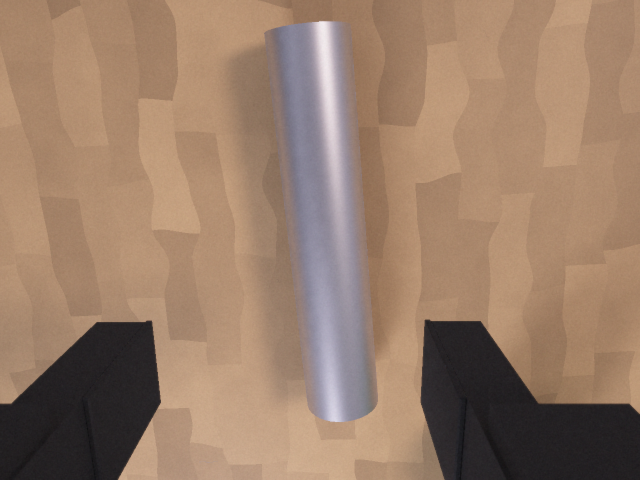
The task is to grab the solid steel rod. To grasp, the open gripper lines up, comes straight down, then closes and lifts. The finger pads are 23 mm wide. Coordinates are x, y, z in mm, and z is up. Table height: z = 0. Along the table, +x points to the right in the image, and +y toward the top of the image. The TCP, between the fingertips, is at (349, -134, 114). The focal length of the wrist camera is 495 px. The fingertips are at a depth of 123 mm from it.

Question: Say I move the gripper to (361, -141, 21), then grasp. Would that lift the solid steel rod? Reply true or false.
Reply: false

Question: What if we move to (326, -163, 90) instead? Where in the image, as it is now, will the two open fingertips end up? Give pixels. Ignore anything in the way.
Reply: (118, 404) and (328, 404)

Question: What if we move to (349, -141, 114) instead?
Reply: (159, 386) and (420, 386)

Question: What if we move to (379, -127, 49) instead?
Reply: (294, 258) and (472, 257)

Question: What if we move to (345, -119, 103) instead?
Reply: (151, 286) and (401, 285)
